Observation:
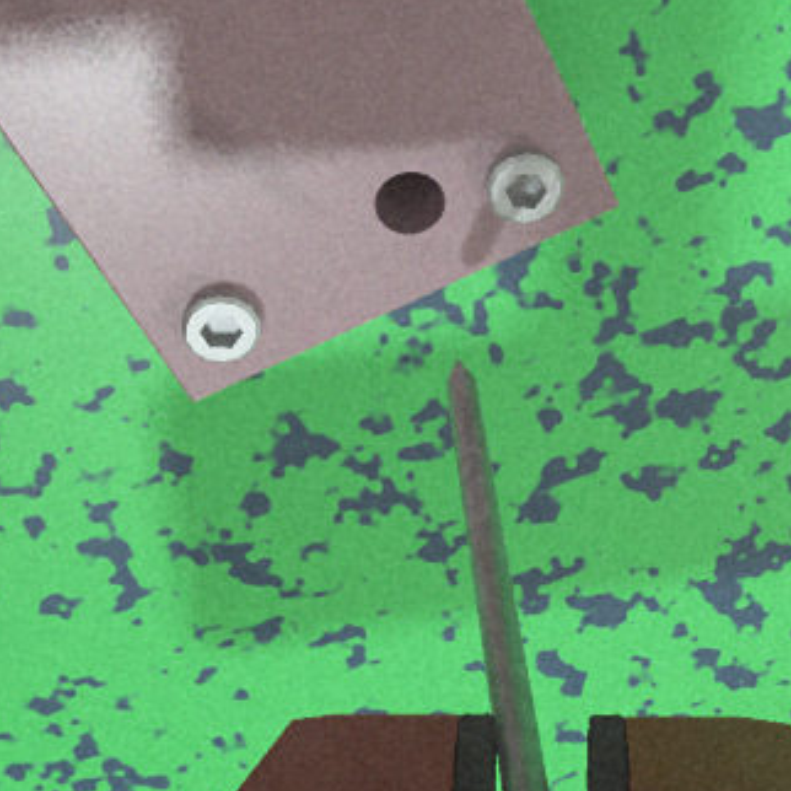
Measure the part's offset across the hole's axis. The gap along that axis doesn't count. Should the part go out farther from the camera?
No
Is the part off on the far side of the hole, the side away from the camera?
Yes
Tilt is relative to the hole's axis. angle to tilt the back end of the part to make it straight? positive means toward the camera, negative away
-3.6°
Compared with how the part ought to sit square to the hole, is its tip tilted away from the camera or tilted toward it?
Away from the camera
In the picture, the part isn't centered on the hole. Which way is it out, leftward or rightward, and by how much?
Rightward, 1 mm
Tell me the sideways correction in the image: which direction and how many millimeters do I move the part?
Left, 1 mm
